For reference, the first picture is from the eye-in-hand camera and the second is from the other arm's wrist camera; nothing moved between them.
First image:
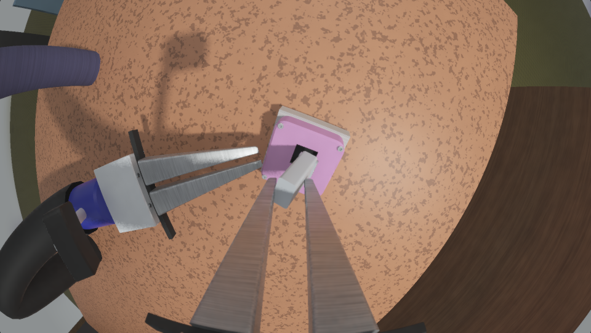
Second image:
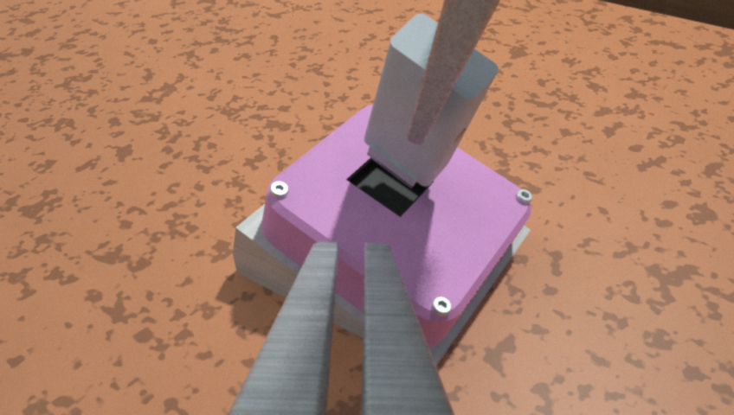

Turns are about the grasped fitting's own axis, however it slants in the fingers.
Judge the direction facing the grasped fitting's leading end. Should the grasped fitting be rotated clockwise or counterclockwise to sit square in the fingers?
clockwise

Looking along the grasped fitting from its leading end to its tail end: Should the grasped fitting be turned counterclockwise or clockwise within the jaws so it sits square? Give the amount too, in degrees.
clockwise, 18°

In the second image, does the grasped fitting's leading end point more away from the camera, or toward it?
away
